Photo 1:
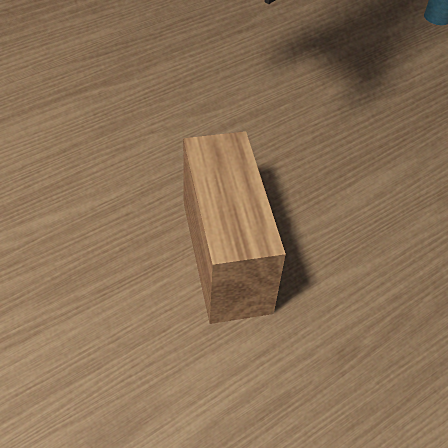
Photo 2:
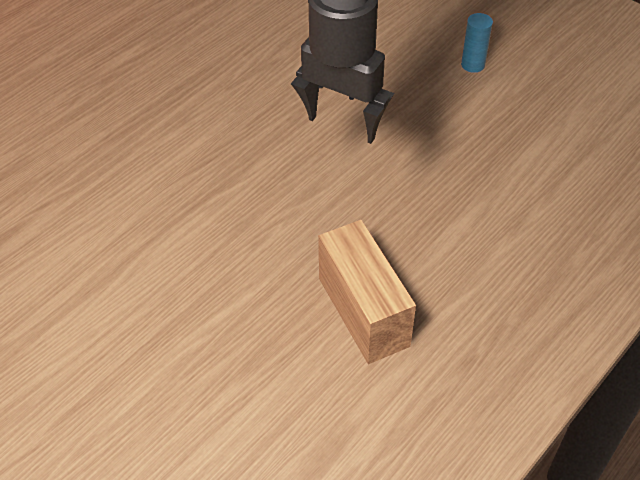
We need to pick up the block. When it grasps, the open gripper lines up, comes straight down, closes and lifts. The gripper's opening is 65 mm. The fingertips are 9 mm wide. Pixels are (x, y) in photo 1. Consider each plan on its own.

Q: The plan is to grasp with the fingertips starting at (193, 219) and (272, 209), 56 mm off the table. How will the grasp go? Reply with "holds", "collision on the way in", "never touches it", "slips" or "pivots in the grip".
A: holds

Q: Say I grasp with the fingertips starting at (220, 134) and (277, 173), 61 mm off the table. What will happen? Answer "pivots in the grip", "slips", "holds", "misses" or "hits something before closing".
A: slips

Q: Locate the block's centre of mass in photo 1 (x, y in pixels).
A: (228, 225)

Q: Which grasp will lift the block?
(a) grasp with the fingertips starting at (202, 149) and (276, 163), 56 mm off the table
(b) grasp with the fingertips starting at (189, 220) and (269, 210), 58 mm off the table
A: (b)

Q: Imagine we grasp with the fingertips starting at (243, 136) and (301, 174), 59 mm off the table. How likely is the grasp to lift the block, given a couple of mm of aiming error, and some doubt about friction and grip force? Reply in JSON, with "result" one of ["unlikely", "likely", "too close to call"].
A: {"result": "unlikely"}

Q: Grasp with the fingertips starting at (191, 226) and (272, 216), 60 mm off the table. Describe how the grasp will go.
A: It's held firmly, and lifts cleanly.
